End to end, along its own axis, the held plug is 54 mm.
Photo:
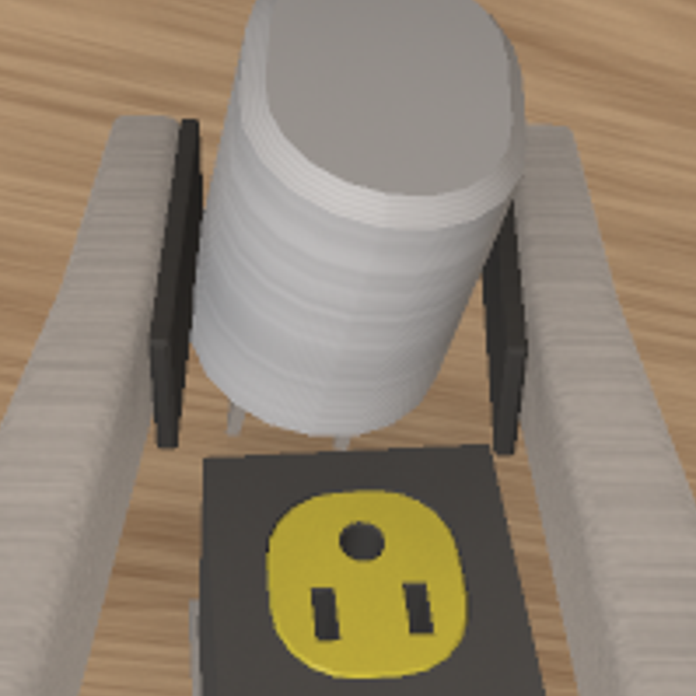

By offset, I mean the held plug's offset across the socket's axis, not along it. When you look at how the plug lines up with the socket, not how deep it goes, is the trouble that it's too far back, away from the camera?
No

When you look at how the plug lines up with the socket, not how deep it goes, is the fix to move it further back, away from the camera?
Yes

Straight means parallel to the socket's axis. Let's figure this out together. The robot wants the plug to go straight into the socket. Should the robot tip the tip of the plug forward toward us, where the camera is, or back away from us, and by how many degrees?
Forward toward us, 3.6 degrees.

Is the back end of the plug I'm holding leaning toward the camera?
Yes.

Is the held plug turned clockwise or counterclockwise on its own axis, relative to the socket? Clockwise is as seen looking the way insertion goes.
Clockwise

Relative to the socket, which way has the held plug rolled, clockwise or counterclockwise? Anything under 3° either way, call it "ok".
Clockwise

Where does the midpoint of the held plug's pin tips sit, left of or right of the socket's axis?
Left

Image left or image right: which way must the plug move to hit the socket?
Image right
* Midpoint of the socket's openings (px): [367, 578]
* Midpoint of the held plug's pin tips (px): [289, 385]
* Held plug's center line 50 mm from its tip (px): [381, 95]
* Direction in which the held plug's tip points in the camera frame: [-0.21, 0.70, 0.69]
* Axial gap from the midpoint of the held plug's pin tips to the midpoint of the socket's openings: 41 mm
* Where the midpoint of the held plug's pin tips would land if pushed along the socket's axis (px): [273, 581]
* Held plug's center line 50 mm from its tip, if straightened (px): [315, 63]
